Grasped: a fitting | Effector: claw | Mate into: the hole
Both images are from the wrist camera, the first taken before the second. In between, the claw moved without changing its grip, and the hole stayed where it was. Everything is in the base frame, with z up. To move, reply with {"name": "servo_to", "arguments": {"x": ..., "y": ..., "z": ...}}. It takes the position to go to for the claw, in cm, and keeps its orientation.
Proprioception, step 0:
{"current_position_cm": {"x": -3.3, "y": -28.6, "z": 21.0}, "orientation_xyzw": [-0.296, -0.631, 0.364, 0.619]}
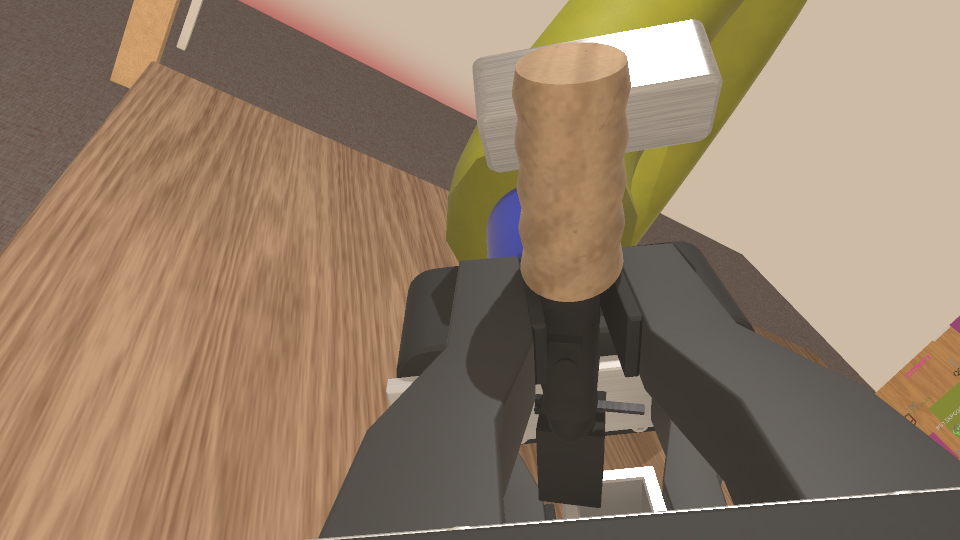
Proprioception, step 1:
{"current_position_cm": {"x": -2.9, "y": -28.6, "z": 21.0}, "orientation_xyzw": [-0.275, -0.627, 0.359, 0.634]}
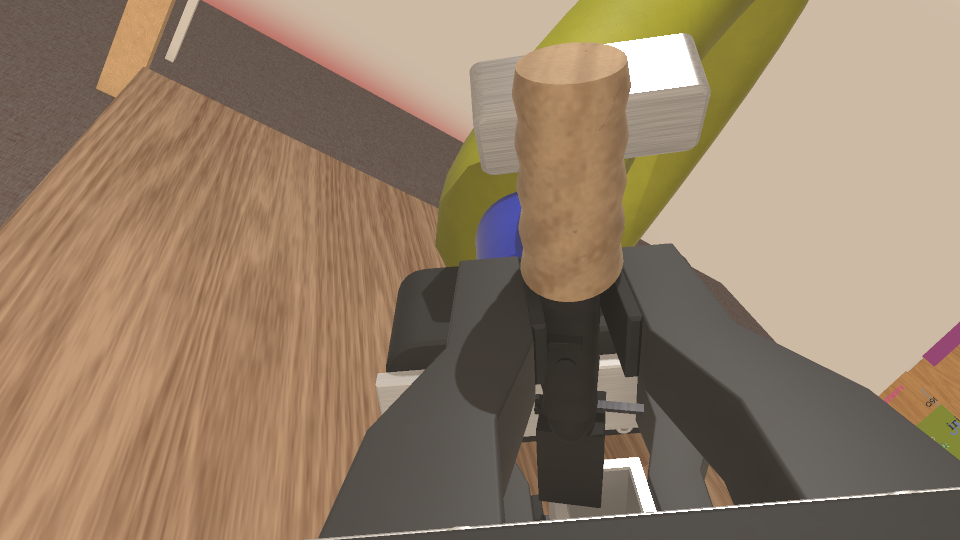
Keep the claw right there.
{"name": "servo_to", "arguments": {"x": -2.9, "y": -28.6, "z": 21.0}}
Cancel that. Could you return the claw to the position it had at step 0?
{"name": "servo_to", "arguments": {"x": -3.3, "y": -28.6, "z": 21.0}}
